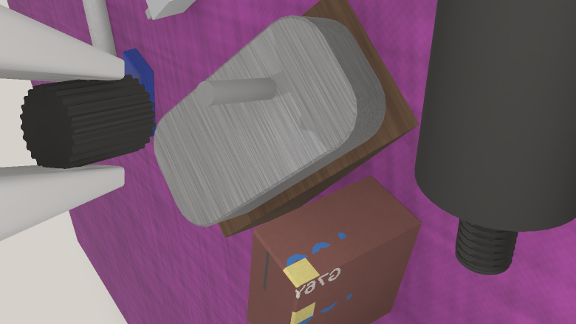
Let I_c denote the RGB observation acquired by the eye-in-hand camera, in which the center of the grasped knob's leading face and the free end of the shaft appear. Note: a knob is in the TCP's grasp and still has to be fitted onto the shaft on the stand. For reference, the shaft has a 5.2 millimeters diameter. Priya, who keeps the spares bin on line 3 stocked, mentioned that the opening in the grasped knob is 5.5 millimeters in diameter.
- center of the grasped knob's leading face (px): [127, 112]
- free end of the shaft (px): [205, 93]
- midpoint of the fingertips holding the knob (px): [98, 122]
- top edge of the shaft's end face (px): [204, 81]
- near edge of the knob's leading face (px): [152, 110]
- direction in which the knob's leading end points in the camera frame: [0.60, -0.17, 0.78]
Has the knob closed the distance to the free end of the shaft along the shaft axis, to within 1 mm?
no
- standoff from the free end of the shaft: 19 mm
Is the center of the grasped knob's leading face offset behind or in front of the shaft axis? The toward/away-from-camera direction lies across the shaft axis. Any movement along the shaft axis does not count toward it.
behind
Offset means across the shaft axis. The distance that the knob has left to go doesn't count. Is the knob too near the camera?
No
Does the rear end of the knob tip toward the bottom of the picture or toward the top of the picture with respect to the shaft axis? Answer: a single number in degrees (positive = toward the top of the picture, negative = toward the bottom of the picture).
-4
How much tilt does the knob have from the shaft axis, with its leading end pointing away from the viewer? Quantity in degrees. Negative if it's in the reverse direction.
1
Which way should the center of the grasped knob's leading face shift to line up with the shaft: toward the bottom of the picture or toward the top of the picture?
up
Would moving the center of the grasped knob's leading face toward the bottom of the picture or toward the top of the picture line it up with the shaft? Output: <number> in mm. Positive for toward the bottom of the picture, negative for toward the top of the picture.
-2
